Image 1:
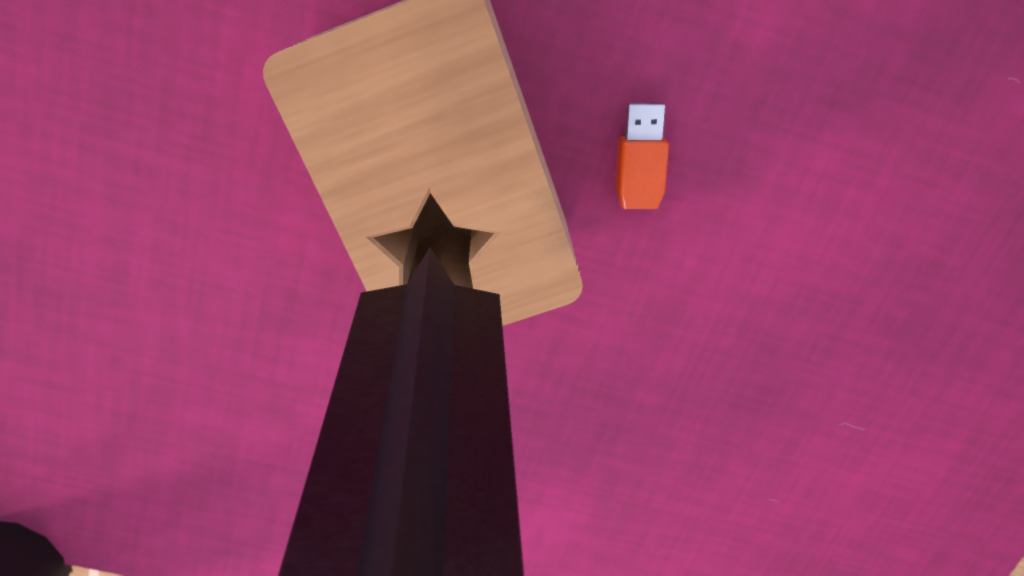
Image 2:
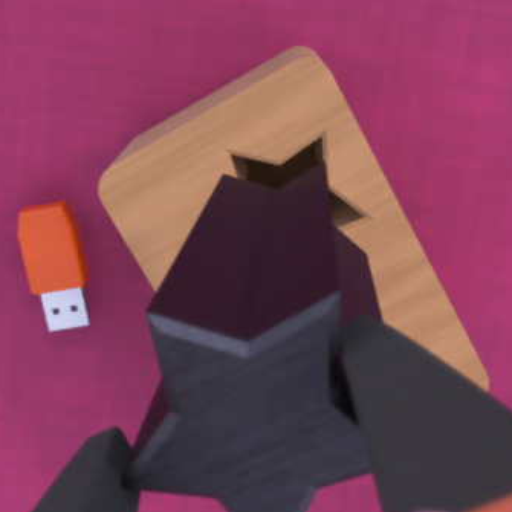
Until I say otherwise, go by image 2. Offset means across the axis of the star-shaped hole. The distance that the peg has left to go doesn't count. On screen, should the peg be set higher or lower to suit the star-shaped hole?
lower
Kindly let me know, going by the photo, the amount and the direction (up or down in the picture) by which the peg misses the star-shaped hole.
Up, 0.7 mm
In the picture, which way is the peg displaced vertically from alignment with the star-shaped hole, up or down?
Up
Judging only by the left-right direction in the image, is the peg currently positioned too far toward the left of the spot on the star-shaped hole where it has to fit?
Yes
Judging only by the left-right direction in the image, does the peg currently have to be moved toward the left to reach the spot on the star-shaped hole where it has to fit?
No
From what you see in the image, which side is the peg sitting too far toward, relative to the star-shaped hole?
The left
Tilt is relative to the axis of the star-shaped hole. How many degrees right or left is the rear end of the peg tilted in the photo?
2° left.
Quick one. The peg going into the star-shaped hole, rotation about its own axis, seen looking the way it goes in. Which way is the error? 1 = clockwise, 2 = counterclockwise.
1
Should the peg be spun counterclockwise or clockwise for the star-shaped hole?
Counterclockwise
